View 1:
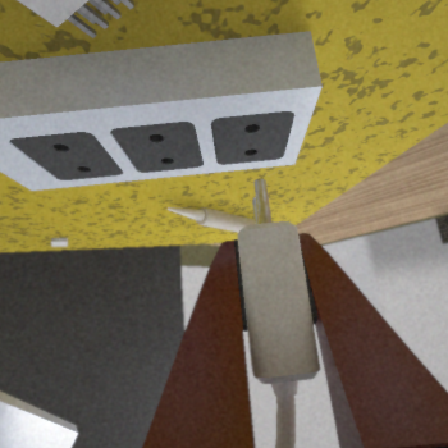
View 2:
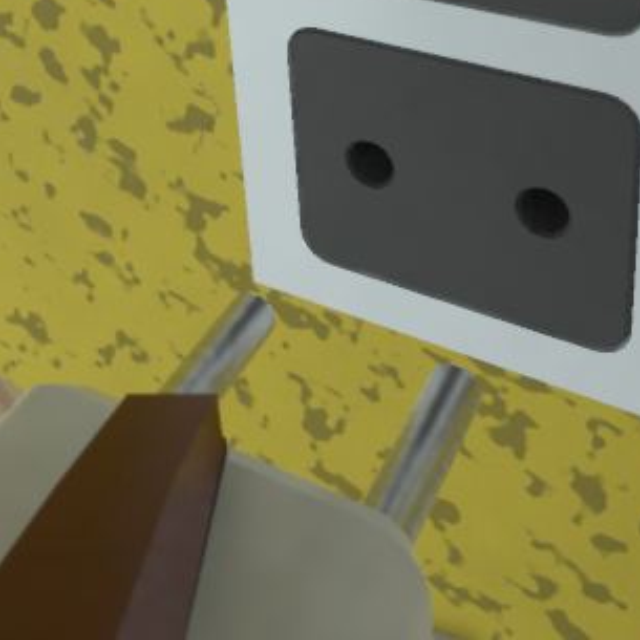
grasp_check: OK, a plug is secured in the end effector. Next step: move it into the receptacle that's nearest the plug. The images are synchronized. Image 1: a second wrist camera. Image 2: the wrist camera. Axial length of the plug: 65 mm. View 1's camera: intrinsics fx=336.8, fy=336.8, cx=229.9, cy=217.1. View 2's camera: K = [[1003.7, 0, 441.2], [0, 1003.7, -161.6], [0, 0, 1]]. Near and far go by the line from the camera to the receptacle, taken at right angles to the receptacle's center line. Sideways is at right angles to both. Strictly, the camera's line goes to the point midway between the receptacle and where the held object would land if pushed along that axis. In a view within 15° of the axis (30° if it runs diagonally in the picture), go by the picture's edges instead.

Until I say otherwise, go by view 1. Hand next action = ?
It's lined up and straight, so slide it straight in.
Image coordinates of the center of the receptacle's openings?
[251, 141]
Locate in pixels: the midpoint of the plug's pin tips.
[258, 190]
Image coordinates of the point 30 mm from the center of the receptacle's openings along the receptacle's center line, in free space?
[260, 212]
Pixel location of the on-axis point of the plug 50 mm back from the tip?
[276, 326]
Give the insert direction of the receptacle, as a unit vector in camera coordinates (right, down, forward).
[-0.10, -0.95, 0.29]
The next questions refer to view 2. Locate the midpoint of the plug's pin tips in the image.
[353, 343]
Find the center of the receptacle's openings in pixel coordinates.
[453, 187]
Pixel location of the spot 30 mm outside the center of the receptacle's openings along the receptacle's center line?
[295, 431]
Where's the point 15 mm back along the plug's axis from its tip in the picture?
[251, 503]
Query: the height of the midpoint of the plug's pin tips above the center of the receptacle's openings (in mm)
20.9 mm
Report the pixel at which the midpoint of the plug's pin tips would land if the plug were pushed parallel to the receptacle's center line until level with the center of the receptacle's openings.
[453, 190]
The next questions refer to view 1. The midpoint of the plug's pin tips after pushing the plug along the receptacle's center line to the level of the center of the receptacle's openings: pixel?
[252, 141]
